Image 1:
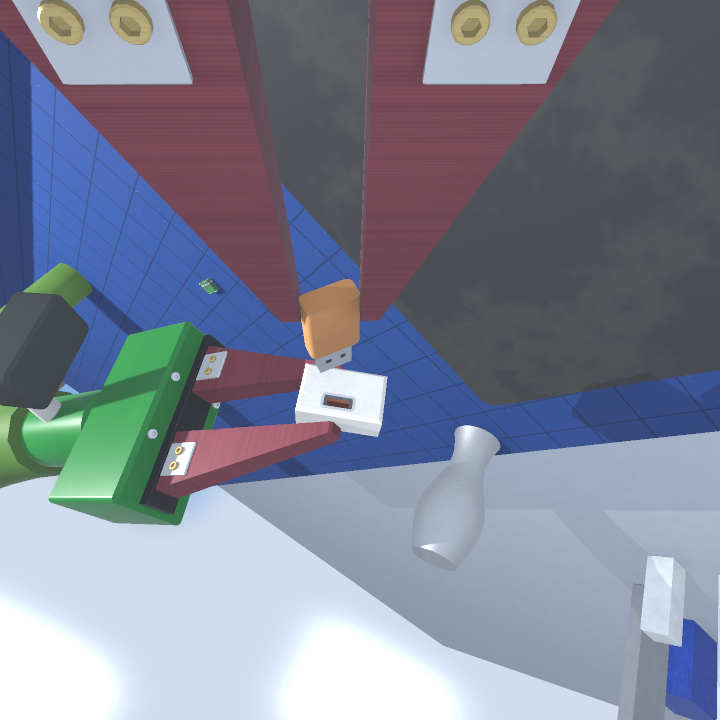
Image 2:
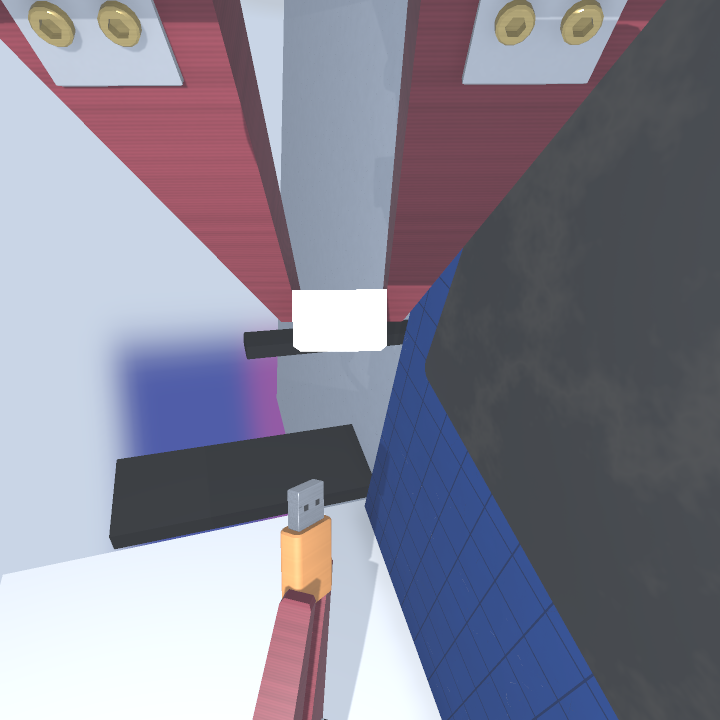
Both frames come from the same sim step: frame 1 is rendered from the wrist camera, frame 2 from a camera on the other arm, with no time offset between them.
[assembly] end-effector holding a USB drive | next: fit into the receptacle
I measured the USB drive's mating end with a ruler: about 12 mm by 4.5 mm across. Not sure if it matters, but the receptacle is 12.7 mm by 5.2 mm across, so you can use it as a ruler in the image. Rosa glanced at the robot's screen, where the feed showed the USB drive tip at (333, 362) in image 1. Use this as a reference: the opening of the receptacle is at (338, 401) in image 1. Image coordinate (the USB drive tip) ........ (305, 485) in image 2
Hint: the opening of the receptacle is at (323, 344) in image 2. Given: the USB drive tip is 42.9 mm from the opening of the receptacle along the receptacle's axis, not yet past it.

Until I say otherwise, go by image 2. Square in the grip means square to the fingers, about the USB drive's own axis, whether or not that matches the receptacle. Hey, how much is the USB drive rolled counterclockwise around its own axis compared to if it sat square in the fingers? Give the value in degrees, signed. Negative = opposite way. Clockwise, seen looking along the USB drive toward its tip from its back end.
24.5
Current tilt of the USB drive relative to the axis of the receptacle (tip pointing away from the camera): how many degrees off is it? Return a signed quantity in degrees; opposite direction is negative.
4.4
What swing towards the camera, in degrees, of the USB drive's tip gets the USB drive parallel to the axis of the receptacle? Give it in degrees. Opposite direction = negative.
4.4
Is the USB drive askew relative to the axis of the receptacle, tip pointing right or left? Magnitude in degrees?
Right, 0.4°
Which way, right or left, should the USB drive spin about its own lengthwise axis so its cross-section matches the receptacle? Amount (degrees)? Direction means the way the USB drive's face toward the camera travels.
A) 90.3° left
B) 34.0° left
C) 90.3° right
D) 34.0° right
D
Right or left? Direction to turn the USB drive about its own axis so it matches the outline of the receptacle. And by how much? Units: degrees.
Right, 34.0°
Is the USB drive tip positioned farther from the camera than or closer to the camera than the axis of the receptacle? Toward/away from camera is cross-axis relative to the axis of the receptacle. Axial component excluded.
Closer
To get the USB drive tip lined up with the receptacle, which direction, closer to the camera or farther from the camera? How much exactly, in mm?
Farther, 2 mm
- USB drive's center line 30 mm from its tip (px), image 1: (330, 308)
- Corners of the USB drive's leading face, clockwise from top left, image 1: (315, 363), (346, 350), (351, 360), (320, 373)
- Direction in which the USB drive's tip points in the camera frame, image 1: [-0.02, 0.53, 0.85]
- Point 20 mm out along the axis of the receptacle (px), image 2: (325, 409)
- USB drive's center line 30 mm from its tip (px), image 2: (307, 579)
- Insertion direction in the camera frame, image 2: [-0.01, -0.99, -0.15]
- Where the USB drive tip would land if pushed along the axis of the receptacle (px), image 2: (302, 345)
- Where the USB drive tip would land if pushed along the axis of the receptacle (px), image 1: (329, 413)
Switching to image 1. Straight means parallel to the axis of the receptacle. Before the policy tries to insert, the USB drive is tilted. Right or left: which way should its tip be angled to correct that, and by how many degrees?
Left, 4.4 degrees
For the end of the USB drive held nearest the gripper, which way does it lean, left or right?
left
